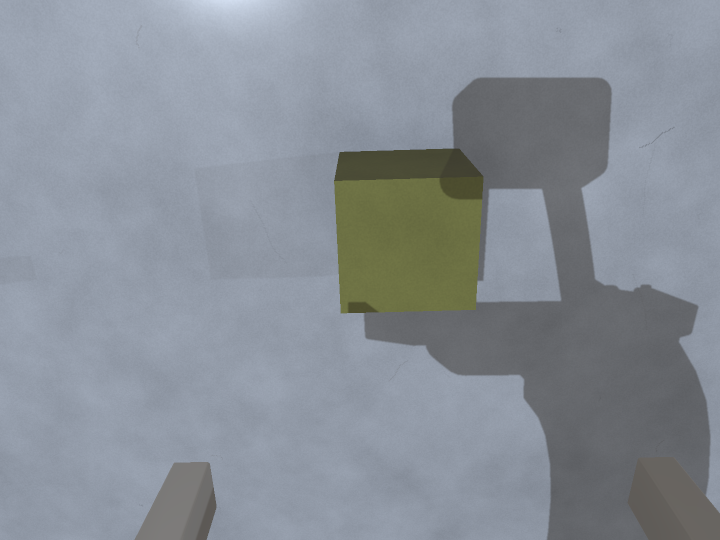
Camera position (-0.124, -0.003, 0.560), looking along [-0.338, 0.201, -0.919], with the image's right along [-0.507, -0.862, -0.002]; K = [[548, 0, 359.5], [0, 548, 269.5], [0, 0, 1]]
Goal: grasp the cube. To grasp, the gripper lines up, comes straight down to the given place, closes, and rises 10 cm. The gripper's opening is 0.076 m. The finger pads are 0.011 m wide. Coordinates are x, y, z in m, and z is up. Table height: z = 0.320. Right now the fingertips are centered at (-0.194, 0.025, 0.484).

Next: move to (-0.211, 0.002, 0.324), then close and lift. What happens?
A finger hits the cube on the way in.

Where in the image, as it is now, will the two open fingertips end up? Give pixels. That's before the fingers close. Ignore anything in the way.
(365, 224) and (533, 221)

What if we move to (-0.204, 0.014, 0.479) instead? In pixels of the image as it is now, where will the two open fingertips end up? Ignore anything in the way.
(298, 478) and (695, 474)
